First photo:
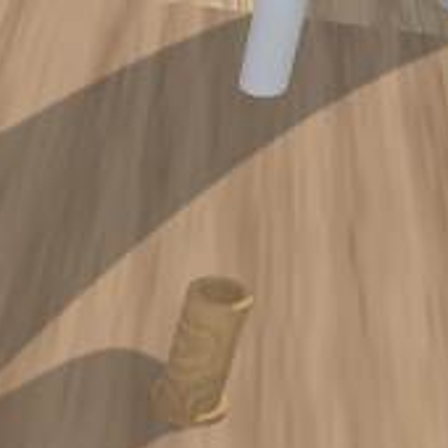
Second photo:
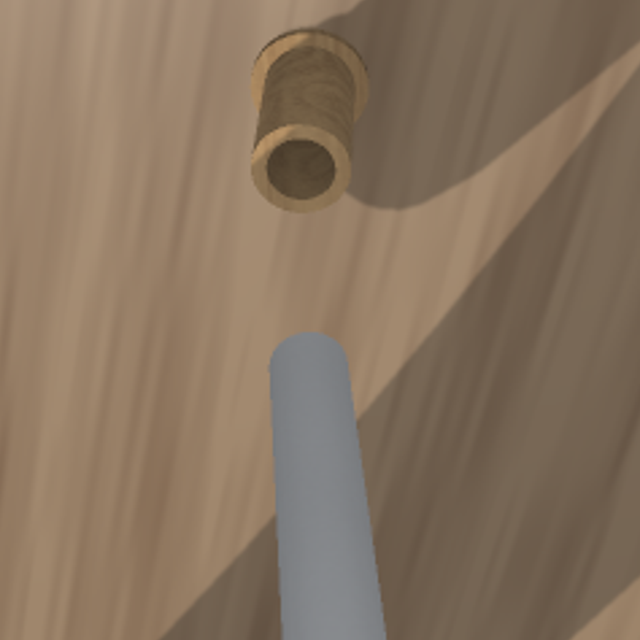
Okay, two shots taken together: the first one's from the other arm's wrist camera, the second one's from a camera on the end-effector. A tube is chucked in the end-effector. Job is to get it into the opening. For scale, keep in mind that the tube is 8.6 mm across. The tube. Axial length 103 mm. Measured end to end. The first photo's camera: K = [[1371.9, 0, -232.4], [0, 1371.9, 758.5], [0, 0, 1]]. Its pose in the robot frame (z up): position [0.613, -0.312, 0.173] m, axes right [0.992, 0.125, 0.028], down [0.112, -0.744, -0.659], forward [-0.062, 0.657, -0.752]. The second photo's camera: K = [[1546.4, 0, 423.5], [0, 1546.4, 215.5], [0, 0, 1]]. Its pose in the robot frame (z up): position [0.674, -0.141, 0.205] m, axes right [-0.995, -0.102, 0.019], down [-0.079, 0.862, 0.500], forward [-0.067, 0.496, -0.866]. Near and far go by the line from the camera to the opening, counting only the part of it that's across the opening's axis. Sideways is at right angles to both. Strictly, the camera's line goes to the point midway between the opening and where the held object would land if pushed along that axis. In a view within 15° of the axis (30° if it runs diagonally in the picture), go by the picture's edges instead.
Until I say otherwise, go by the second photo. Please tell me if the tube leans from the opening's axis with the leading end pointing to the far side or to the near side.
Far side
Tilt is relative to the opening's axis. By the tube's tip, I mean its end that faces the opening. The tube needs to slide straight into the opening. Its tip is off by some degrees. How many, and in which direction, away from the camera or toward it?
5.8 degrees, away from the camera.
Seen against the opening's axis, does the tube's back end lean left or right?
Right
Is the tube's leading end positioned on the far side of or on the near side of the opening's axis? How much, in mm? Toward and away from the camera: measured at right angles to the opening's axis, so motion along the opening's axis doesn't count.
2.4 mm to the far side
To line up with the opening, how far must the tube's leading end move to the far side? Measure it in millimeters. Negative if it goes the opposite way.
-2.4
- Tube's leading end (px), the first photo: [263, 84]
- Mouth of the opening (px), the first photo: [220, 292]
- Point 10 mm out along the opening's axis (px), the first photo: [234, 246]
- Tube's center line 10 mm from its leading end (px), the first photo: [275, 29]
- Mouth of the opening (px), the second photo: [301, 169]
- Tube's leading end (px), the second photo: [308, 366]
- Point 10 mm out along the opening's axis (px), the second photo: [297, 207]
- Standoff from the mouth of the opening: 40.2 mm
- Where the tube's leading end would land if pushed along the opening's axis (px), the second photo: [322, 187]
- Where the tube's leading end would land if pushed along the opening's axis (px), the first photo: [204, 285]
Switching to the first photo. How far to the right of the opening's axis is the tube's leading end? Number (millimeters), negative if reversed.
-3.5
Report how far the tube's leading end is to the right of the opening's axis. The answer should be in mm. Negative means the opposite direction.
-3.5
